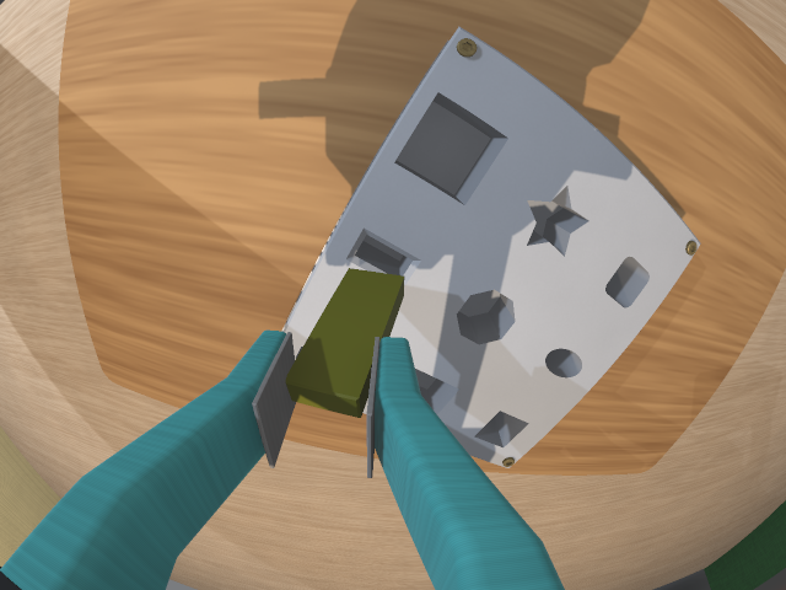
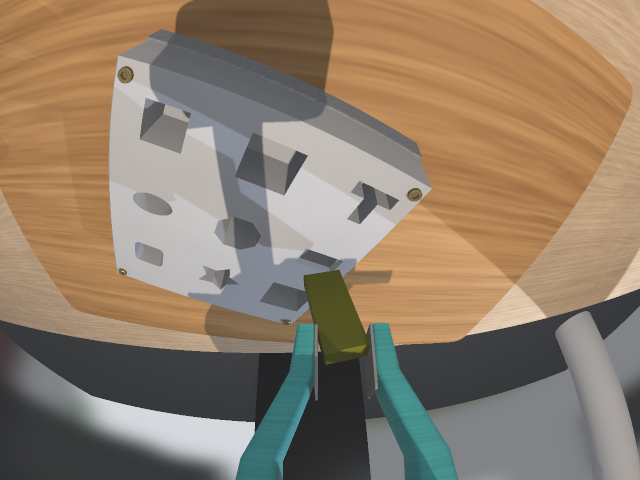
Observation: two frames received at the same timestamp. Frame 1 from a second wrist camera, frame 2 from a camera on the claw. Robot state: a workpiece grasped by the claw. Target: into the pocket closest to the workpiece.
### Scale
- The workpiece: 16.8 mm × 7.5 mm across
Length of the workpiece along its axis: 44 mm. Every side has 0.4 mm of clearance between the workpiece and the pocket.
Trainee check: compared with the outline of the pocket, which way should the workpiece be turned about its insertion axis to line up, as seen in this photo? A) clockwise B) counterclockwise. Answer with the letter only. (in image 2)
A
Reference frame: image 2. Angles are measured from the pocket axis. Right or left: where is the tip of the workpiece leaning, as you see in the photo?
left
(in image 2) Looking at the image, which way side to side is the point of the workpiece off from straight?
Left
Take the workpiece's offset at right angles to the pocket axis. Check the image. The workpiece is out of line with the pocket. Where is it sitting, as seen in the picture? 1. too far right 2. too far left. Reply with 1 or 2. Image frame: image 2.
1
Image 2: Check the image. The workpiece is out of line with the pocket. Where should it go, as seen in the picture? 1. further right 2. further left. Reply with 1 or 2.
2
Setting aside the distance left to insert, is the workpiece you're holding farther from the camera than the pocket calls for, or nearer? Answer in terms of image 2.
Nearer
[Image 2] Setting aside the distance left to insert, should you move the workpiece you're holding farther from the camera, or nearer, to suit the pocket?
Farther
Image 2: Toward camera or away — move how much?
3 mm away from the camera.
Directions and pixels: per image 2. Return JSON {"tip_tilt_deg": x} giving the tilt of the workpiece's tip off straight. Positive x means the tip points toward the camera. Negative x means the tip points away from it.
{"tip_tilt_deg": -15}
